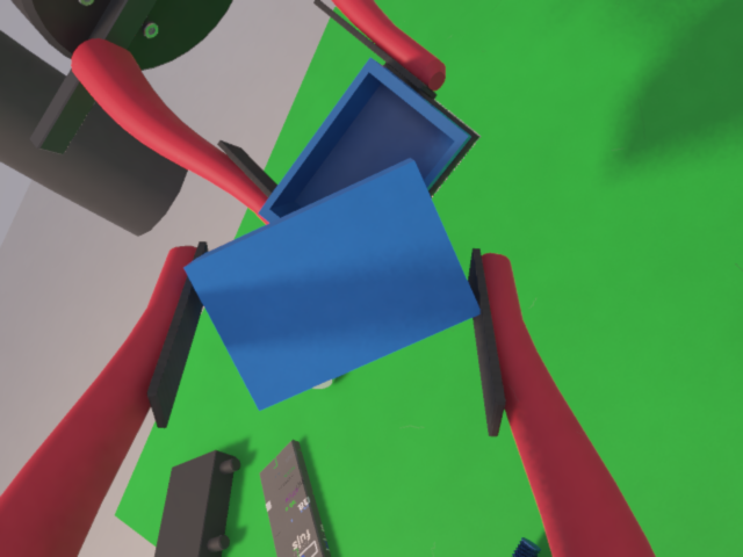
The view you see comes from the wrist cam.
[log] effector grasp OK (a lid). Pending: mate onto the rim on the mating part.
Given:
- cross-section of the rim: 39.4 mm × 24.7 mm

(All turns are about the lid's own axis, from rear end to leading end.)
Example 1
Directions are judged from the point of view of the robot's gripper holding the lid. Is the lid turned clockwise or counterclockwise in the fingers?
Counterclockwise
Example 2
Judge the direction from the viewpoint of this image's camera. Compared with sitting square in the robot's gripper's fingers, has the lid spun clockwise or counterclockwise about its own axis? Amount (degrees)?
26° counterclockwise
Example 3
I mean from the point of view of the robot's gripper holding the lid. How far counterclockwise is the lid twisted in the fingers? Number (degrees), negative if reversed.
26
